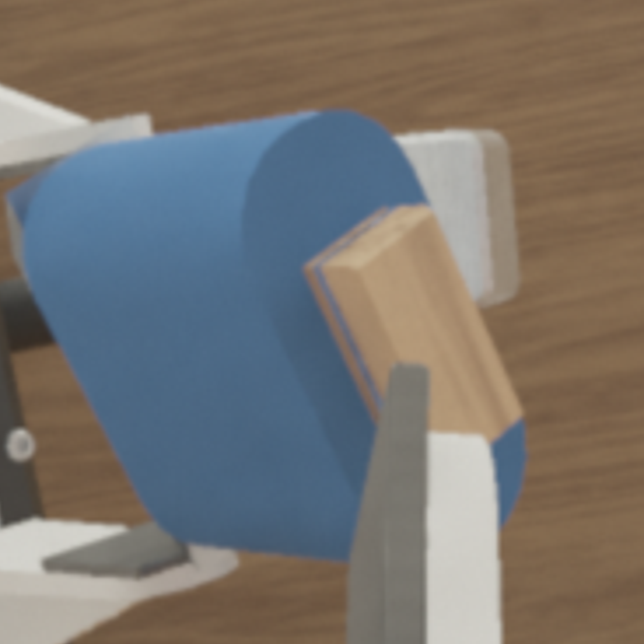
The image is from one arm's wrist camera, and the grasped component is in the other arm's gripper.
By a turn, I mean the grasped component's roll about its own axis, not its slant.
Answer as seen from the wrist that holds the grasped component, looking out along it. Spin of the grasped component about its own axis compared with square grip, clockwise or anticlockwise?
Clockwise
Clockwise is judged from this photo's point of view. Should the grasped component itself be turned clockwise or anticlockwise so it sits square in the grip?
Clockwise
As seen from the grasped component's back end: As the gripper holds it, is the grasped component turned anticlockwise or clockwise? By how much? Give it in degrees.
Clockwise, 19 degrees
